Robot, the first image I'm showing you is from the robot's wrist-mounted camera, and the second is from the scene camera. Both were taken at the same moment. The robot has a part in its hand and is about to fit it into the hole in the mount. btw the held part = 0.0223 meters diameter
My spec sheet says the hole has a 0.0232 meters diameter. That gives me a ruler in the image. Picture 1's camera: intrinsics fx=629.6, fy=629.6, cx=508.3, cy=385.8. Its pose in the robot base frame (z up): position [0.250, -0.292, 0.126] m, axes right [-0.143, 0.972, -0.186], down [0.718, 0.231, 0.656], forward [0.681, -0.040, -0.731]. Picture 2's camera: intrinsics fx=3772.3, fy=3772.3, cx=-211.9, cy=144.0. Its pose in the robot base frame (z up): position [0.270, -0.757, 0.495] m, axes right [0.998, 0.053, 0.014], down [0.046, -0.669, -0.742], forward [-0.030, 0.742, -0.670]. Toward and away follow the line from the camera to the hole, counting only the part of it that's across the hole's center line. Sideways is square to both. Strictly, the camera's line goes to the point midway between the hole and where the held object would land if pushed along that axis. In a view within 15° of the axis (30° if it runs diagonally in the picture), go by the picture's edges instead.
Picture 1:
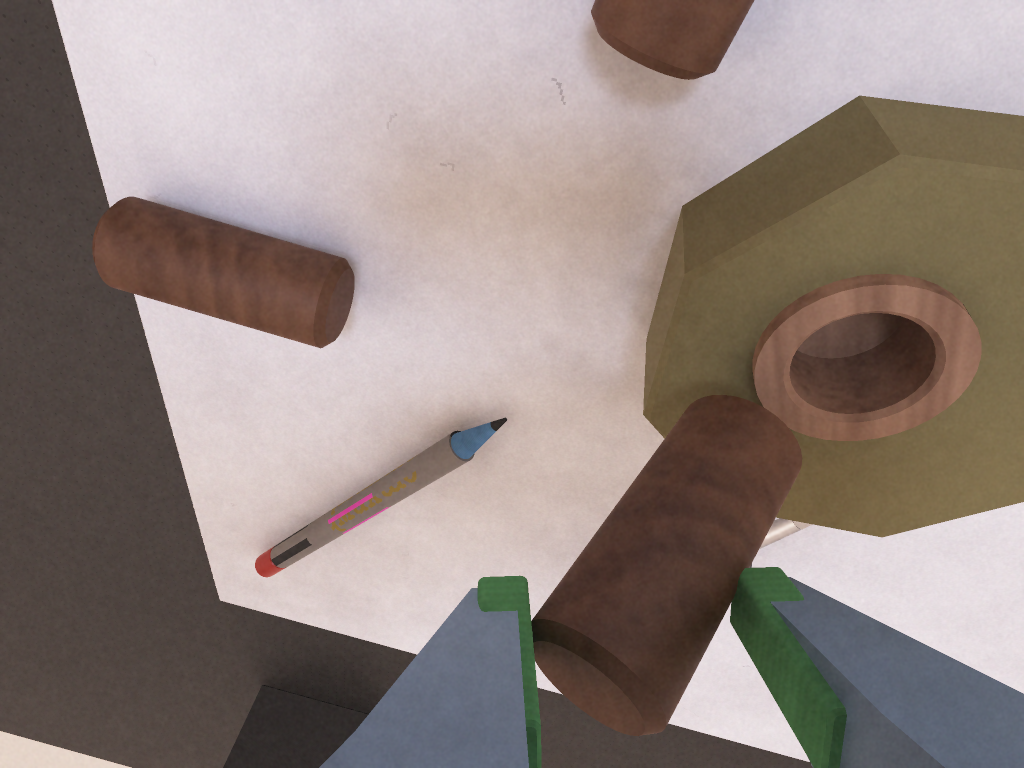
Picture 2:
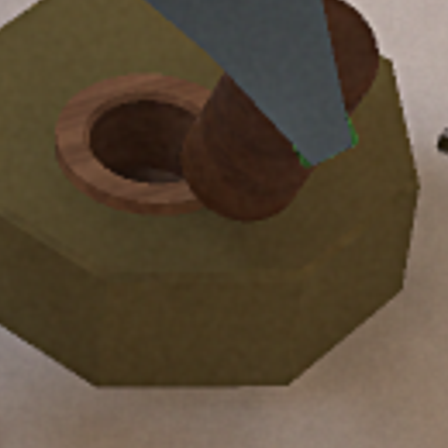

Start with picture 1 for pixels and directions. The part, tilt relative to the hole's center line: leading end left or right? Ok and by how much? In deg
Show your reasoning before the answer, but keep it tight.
Leading end at (742, 436)
50 mm back along its center line: (603, 659)
If it were straight, that would be at (776, 718)
The difference has a component of 160.5 px left
At about 7.48 px/mm, that's 160.5 / 7.48 = 21.5 mm
Its back end leans asin(21.5 / 50) = 25° that way, so its leading end points right
=> Right, 25°
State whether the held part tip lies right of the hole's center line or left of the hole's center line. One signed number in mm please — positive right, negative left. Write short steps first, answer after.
Leading end at (742, 436), hole at (861, 370)
Gap along the axis ≈ 7.8 mm
Pushed straight in, it lands at (739, 407)
Its miss has a component of 127.0 px left
Scale that way ≈ 5.91 px/mm
Offset = 127.0 / 5.91 = 21.5 mm
=> -21.5
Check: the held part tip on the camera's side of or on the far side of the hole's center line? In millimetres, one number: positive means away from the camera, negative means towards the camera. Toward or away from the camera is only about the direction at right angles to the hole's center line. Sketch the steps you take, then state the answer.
Picture 1: leading end at (742, 436), hole at (861, 370)
Picture 2: leading end at (239, 167), hole at (152, 137)
Let g be the gap along the axis, d the offset away from picture 1's camera, and s the offset to the right in picture 1
s ≈ -21.5 mm
In picture 1 it looks 5.8 mm out along the axis: 0.67 g + 0.74 d + 0.09 s = 5.8
In picture 2 it looks 16.1 mm across the axis (right is positive): 0.78 d - 0.62 s = 16.1
Solving: g = 7.6 mm, d = 3.6 mm
=> 3.6
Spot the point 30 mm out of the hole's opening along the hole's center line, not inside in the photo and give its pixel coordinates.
(908, 505)
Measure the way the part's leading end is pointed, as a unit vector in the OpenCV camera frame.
[0.60, -0.59, 0.54]
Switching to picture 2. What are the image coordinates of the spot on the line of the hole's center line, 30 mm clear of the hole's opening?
(165, 12)
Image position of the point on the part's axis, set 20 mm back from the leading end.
(266, 125)
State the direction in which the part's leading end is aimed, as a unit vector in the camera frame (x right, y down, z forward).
[-0.13, 0.37, 0.92]
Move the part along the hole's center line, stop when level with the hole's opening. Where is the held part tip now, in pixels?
(235, 199)
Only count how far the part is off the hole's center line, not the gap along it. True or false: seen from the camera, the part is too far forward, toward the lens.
True
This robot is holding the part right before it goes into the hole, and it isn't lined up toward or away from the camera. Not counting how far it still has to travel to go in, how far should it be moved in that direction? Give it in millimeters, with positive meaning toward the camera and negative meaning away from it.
-14.4 mm
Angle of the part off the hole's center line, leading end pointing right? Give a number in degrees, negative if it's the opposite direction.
-10
